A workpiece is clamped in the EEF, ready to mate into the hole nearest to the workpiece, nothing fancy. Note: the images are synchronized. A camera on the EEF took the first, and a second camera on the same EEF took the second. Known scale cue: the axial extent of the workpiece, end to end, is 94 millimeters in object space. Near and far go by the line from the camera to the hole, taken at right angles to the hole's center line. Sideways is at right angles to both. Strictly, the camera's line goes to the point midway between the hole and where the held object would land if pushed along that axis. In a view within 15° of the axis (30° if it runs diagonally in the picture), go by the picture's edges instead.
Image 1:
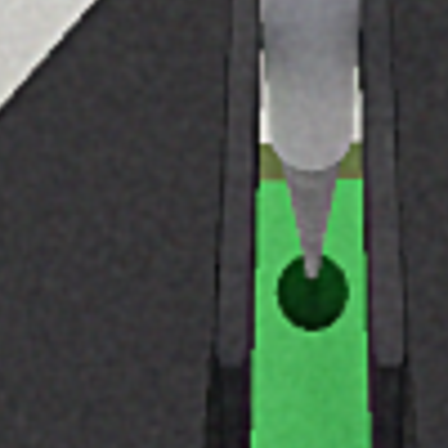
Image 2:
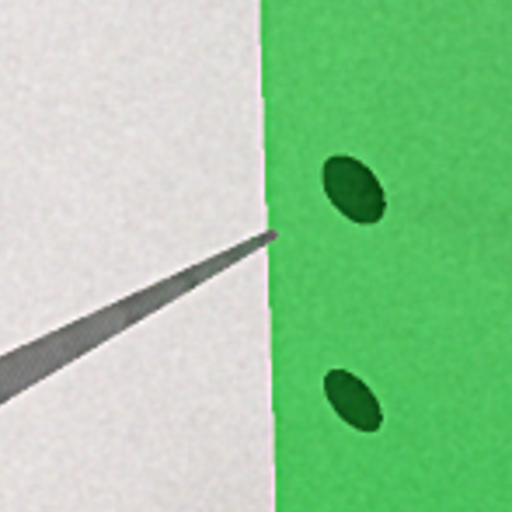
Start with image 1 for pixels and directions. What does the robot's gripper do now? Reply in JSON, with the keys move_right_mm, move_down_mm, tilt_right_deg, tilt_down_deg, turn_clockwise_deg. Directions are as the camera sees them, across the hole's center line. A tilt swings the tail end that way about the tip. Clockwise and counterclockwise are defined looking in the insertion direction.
{"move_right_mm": 0.1, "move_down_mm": -0.2, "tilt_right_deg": 0, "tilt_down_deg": 0, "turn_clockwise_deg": 0}
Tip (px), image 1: (312, 272)
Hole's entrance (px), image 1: (312, 291)
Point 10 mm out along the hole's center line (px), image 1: (312, 270)
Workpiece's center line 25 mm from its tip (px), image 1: (311, 209)
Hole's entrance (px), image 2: (352, 189)
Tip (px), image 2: (274, 233)
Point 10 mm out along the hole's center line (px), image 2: (273, 232)
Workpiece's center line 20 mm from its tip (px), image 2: (107, 322)
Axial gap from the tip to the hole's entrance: 10 mm
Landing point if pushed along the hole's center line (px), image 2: (354, 190)
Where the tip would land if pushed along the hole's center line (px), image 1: (312, 293)
